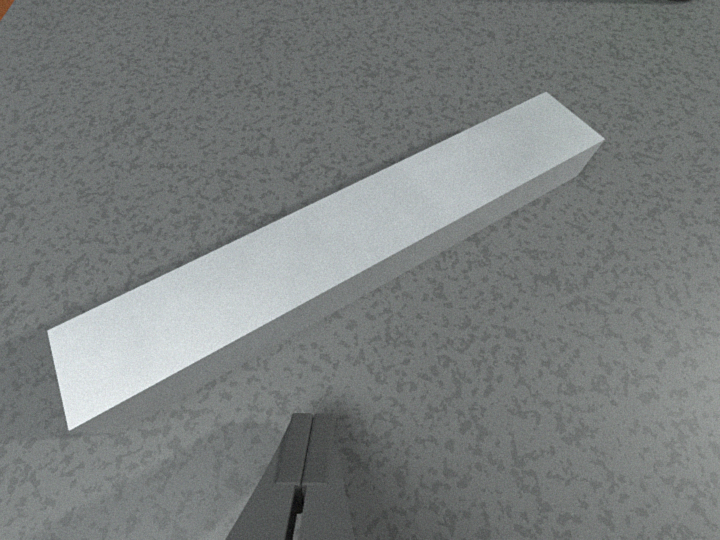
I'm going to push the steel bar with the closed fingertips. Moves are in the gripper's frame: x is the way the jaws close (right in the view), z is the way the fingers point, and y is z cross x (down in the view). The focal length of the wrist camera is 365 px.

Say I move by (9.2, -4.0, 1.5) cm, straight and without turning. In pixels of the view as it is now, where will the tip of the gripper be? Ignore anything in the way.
(574, 314)

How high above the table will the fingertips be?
3.2 cm

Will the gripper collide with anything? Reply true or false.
false

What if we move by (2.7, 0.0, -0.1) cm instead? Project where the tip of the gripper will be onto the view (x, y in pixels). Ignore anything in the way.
(387, 430)
